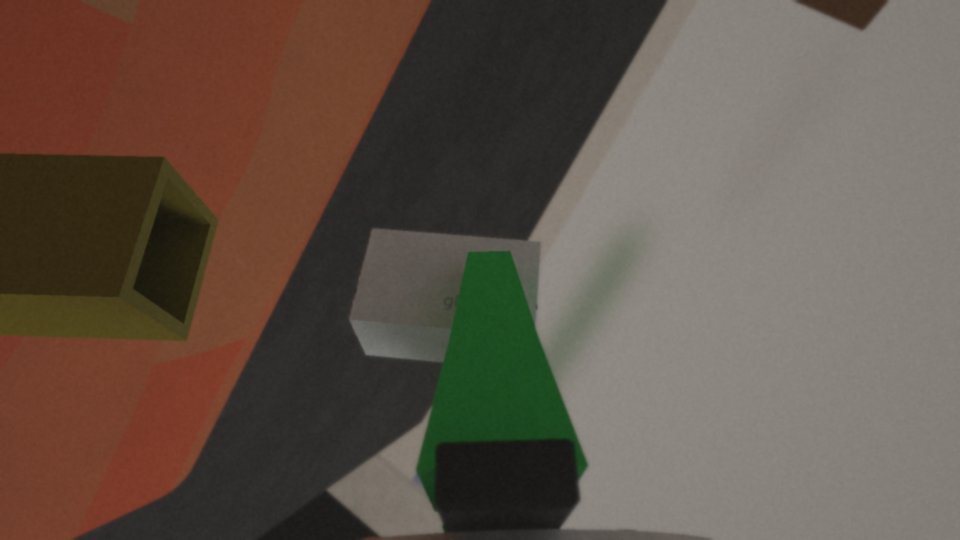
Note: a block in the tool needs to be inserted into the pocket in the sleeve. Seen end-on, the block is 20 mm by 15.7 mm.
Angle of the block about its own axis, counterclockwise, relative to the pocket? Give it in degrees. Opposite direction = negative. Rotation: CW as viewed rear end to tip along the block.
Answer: -7
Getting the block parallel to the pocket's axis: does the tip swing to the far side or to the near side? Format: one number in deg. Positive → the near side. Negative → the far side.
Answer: 2
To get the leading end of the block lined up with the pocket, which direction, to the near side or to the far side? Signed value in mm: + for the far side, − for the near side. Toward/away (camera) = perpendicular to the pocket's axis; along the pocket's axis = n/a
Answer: -12.6
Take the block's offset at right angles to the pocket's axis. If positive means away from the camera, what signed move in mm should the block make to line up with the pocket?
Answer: -12.6 mm
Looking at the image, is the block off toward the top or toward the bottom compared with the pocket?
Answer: It's off toward the bottom of the image.
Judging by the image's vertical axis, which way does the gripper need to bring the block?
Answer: Up
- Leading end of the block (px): (368, 292)
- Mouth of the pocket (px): (176, 252)
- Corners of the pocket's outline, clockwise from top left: (167, 177), (210, 224), (183, 324), (132, 288)
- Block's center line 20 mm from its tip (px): (468, 301)
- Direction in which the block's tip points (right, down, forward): [-0.99, -0.08, 0.08]
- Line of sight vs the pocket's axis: 60°
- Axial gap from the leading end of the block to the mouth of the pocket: 31.9 mm
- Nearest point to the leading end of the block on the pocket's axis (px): (352, 257)
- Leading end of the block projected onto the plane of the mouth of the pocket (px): (210, 287)
